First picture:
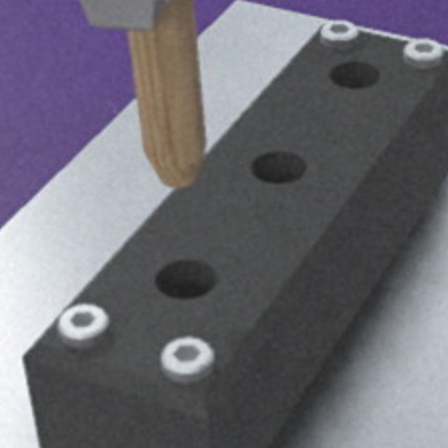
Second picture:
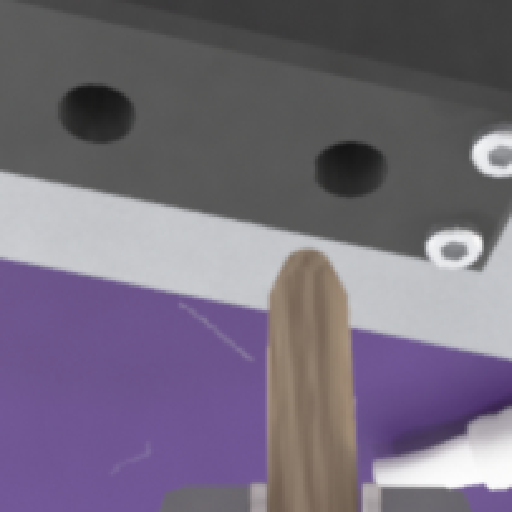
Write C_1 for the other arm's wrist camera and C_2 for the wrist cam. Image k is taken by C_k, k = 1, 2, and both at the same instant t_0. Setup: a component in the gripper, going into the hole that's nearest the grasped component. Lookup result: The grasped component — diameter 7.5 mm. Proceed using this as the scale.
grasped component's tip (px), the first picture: [178, 177]
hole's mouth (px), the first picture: [186, 279]
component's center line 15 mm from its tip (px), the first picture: [166, 68]
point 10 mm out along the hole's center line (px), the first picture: [181, 213]
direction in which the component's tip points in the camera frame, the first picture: [0.04, 0.73, 0.69]
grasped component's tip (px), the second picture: [307, 264]
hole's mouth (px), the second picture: [350, 169]
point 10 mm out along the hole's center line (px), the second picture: [352, 239]
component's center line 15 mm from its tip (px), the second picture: [310, 391]
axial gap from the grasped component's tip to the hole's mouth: 12.1 mm
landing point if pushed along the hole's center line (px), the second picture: [307, 178]
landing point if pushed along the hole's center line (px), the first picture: [184, 256]

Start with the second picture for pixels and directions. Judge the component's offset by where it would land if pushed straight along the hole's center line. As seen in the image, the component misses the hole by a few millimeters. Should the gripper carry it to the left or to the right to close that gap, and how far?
To the right, 4.4 mm

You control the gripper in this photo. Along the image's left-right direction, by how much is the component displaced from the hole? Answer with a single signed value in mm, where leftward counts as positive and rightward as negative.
+4.4 mm

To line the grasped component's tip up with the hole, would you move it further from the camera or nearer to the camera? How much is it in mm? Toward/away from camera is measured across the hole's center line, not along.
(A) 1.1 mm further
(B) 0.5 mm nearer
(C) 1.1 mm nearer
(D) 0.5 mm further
C

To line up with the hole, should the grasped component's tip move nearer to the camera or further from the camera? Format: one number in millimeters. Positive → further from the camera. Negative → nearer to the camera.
-1.1

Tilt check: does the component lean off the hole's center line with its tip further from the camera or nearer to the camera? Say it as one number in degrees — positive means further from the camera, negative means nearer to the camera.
-1.3

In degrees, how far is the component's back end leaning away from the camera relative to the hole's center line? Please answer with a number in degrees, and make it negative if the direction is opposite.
+1.3

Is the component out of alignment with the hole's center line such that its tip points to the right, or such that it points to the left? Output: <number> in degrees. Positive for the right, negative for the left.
-1.3
